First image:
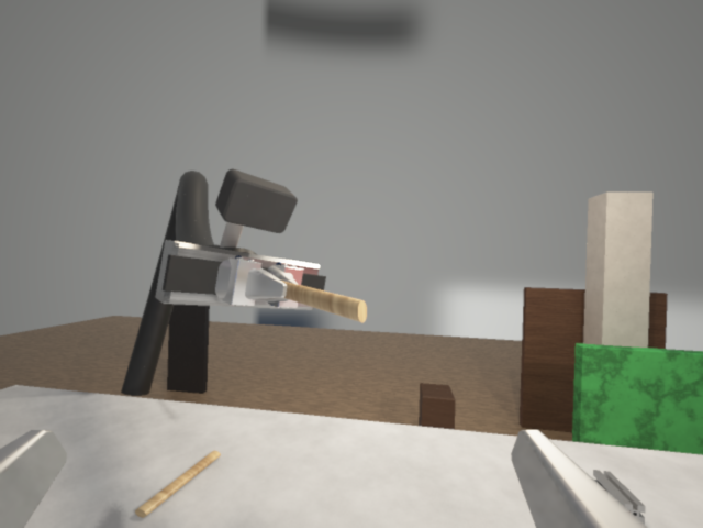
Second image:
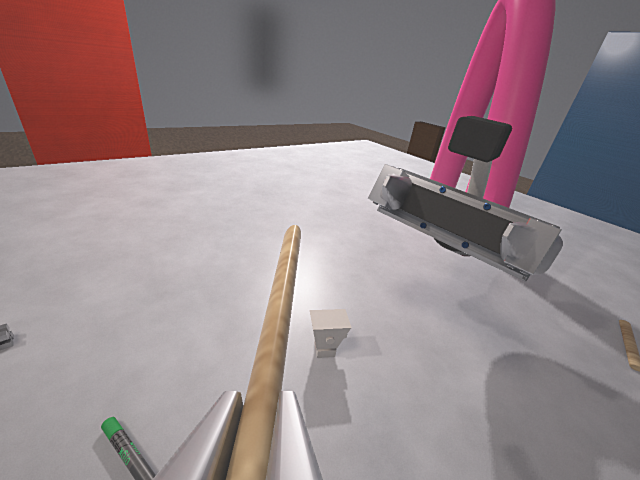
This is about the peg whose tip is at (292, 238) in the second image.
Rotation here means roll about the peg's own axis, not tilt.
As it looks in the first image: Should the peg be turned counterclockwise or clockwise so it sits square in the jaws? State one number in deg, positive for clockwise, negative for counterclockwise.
18
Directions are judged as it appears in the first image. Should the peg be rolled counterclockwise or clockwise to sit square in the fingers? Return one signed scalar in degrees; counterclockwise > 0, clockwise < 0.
-18
